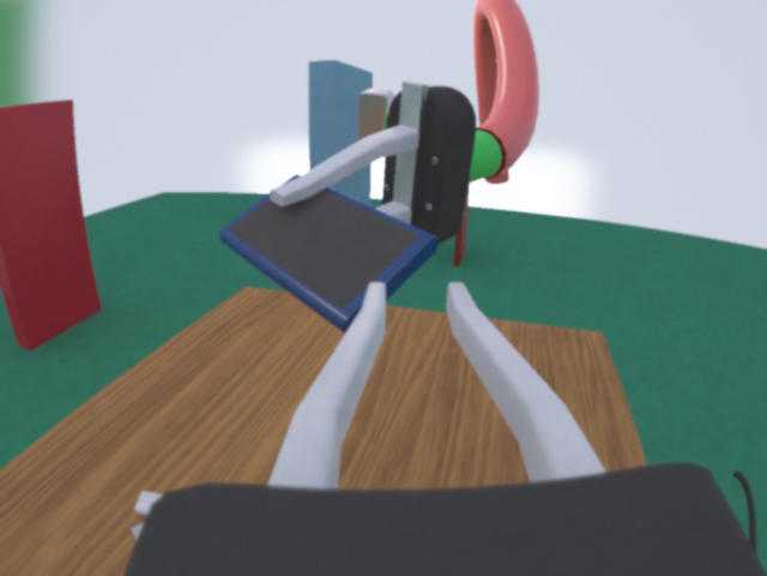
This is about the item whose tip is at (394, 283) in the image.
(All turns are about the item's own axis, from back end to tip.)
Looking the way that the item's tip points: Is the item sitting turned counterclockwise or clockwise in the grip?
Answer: clockwise
